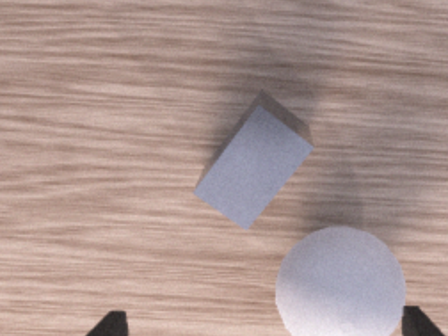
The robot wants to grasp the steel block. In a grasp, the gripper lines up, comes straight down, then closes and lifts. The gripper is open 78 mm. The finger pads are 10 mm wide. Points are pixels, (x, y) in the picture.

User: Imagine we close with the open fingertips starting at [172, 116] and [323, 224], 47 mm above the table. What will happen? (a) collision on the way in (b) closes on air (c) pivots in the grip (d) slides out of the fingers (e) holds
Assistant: b
